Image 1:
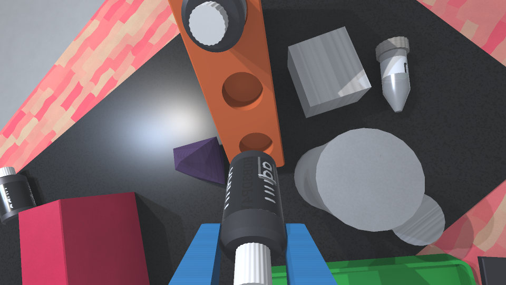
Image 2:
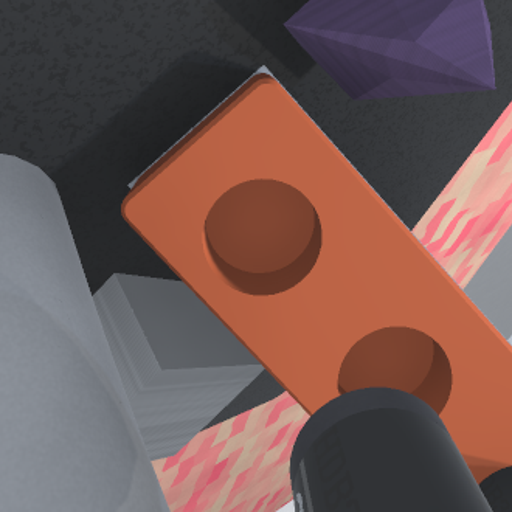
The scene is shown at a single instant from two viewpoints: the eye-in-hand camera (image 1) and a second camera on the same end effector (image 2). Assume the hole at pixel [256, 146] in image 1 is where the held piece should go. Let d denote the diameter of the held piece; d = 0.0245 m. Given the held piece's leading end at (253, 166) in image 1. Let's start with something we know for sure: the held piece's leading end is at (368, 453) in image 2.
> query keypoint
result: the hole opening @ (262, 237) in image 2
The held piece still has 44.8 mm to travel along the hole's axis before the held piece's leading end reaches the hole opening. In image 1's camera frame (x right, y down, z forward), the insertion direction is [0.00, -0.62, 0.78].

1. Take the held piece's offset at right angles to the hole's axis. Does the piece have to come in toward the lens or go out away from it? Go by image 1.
out
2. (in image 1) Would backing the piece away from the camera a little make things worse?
No
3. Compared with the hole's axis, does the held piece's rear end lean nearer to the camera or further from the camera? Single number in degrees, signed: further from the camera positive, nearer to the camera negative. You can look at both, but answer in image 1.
-3
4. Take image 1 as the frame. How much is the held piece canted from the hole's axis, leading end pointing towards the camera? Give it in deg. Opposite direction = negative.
-3
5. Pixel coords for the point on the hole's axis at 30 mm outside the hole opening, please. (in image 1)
(256, 175)
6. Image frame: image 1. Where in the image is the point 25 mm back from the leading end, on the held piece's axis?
(253, 204)
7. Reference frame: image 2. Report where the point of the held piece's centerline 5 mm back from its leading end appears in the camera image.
(376, 478)
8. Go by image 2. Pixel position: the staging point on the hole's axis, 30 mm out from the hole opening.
(270, 294)
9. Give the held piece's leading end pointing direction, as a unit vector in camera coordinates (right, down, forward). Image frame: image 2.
[-0.08, -0.13, 0.99]
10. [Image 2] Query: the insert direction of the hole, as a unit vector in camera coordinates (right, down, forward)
[-0.05, -0.09, 0.99]
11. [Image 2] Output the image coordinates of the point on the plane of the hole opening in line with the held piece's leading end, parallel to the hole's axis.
(325, 319)
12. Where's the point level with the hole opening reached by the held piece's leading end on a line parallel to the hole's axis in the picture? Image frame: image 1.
(252, 120)
